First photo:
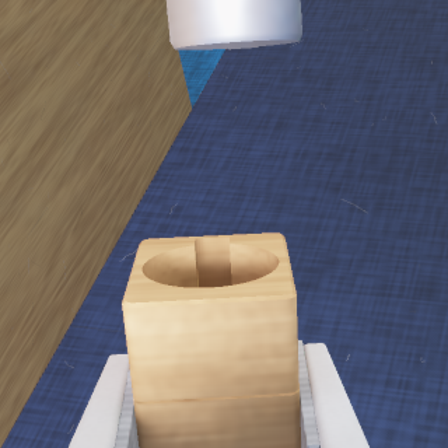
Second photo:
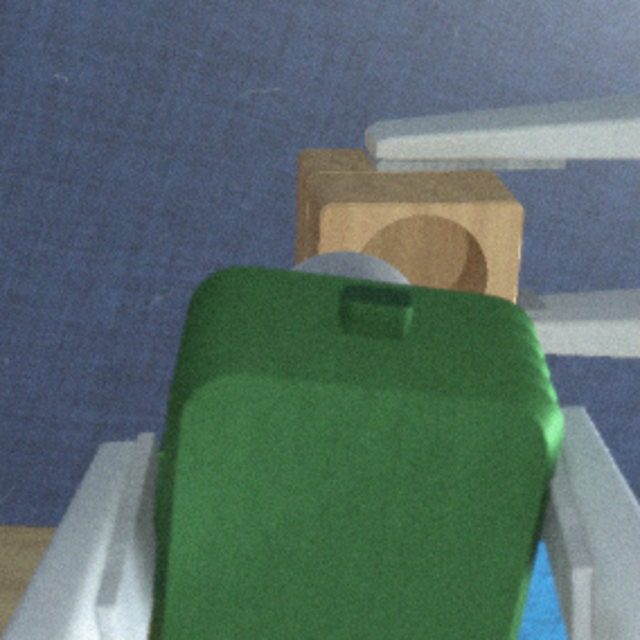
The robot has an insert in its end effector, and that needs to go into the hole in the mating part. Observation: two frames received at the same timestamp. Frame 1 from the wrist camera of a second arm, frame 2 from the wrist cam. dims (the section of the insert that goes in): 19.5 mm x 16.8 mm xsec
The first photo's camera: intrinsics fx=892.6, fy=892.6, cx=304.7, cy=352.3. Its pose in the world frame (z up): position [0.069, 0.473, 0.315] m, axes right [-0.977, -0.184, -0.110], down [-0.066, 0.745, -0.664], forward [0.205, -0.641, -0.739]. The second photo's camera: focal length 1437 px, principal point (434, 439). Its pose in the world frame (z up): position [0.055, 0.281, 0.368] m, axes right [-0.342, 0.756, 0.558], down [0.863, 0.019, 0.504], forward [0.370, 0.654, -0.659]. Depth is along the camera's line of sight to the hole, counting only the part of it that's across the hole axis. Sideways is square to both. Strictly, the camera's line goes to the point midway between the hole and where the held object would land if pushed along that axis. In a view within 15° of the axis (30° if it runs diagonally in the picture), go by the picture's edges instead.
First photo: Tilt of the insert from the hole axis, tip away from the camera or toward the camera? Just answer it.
Toward
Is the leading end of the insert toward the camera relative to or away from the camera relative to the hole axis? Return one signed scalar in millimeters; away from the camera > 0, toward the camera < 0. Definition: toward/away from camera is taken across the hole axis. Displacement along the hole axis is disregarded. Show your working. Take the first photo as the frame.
The first photo: tip at (237, 45), hole at (211, 264)
The second photo: tip at (344, 323), hole at (420, 280)
Let g be the gap along the axis, d the offset away from the first photo's camera, and s the offset to the right in the first photo
s ≈ 5.0 mm
In the first photo it looks 27.5 mm out along the axis: 0.95 g + 0.32 d - 0.01 s = 27.5
In the second photo it looks -9.2 mm across the axis (right is positive): -0.88 d + 0.48 s = -9.2
Solving: g = 24.6 mm, d = 13.2 mm
=> +13.2
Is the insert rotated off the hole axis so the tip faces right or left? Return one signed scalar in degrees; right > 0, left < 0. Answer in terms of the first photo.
+1
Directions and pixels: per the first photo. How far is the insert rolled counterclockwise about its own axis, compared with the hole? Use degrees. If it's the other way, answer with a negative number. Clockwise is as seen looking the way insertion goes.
-5
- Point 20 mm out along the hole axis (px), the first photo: (199, 100)
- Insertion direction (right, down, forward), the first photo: [0.03, 0.91, 0.41]
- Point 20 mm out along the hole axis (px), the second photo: (455, 345)
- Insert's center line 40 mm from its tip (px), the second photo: (347, 525)
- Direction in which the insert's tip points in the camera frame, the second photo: [-0.06, -0.48, 0.88]
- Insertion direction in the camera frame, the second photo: [-0.20, -0.45, 0.87]
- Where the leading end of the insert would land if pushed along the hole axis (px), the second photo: (314, 244)
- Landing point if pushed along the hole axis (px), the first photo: (247, 231)
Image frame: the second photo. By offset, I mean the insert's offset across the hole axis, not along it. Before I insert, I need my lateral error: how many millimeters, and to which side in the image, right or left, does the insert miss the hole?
9.9 mm, left
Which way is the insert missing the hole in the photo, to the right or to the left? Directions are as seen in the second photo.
It's missing it to the left.
